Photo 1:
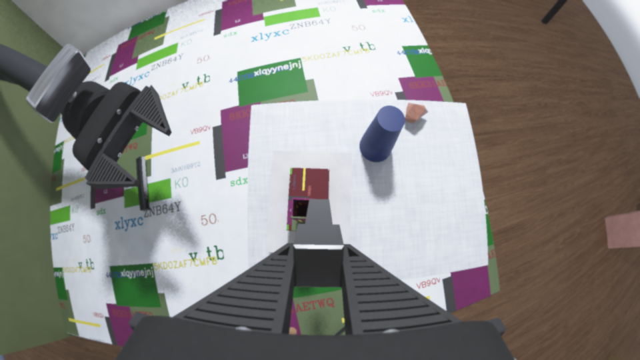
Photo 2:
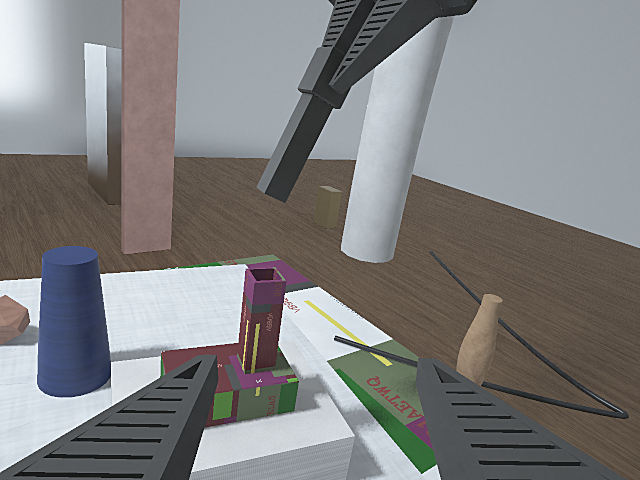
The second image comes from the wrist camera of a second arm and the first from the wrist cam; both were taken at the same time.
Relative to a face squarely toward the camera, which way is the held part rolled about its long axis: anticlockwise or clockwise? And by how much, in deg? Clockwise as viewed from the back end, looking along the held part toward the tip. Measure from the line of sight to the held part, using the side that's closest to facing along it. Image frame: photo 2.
Anticlockwise, 24°

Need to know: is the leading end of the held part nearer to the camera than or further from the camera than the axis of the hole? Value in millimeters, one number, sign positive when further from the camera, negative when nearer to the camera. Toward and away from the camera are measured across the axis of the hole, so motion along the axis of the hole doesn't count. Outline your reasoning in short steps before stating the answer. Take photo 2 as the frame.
Tip at (270, 195), hole at (265, 274)
Gap along the axis ≈ 40.8 mm
Pushed straight in, it lands at (263, 262)
Its miss has a component of 11.8 px further from the camera
Scale that way ≈ 0.7 px/mm
Offset = 11.8 / 0.7 = 16.9 mm
Final answer: +16.9

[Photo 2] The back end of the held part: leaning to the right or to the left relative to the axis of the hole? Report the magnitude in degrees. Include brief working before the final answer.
Tip at (270, 195)
50 mm back along its center line: (311, 113)
If it were straight, that would be at (281, 102)
The difference has a component of 31.8 px to the right
At about 1.88 px/mm, that's 31.8 / 1.88 = 16.9 mm
Its back end leans asin(16.9 / 50) = 20° that way, so its tip points to the left
Final answer: Right, 20°

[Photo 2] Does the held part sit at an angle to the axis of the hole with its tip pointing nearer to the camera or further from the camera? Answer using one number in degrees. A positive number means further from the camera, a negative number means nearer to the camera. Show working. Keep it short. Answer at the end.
If it were straight, the held part would be seen about 75° from end-on
It's seen about 85° from end-on
Its back end leans 85 - 75 = 10° further from the camera, so its tip points nearer to the camera
Final answer: -10
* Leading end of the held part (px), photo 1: (319, 208)
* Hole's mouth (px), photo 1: (301, 208)
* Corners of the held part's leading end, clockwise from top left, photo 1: (309, 199), (329, 199), (328, 218), (309, 217)
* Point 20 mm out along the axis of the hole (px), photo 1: (299, 205)
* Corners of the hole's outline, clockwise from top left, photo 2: (249, 269), (274, 268), (282, 279), (256, 280)
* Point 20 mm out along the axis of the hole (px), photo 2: (269, 240)
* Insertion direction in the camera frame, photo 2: [-0.14, 0.93, 0.33]
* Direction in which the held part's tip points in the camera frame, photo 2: [-0.46, 0.88, 0.12]
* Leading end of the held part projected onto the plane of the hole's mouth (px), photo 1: (320, 213)
